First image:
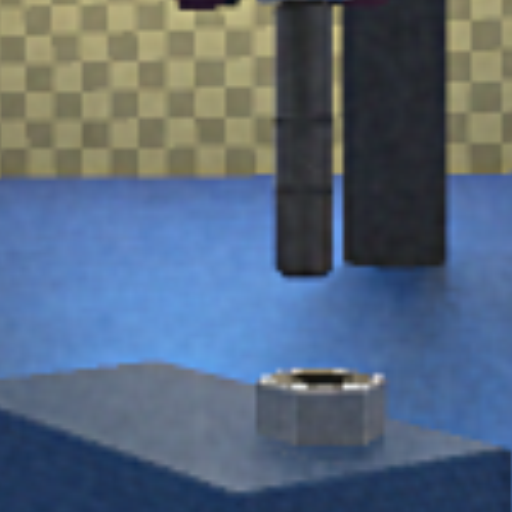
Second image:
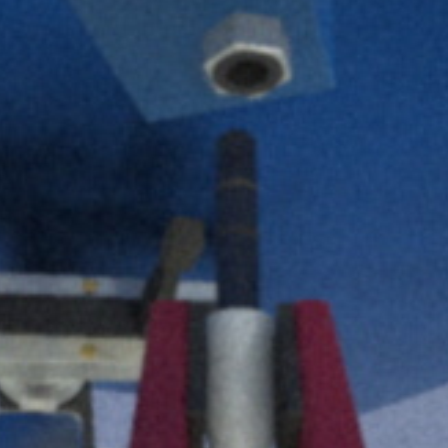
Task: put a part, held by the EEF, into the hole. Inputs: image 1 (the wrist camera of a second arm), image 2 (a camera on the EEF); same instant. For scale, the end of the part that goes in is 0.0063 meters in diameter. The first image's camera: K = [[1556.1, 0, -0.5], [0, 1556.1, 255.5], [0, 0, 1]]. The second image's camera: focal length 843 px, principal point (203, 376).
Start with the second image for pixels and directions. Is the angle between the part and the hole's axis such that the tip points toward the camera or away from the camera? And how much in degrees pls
0°
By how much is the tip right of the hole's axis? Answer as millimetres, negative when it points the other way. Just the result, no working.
-2
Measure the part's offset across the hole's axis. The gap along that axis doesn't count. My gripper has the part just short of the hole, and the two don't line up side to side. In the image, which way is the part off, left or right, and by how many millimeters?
Left, 2 mm
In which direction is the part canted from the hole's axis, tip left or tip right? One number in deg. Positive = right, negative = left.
0
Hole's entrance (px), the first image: (321, 378)
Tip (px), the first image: (303, 277)
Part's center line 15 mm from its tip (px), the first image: (303, 139)
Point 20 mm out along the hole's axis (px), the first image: (320, 197)
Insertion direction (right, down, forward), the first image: [0.02, 0.99, 0.10]
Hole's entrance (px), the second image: (247, 73)
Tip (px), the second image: (236, 137)
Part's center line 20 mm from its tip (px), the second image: (237, 257)
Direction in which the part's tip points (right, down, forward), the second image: [0.00, -0.96, 0.28]
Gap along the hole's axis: 11 mm
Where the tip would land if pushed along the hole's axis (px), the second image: (235, 73)
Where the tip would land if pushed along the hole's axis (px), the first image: (304, 379)
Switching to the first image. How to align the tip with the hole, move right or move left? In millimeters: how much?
2 mm right
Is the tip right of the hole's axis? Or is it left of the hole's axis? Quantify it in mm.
2 mm left
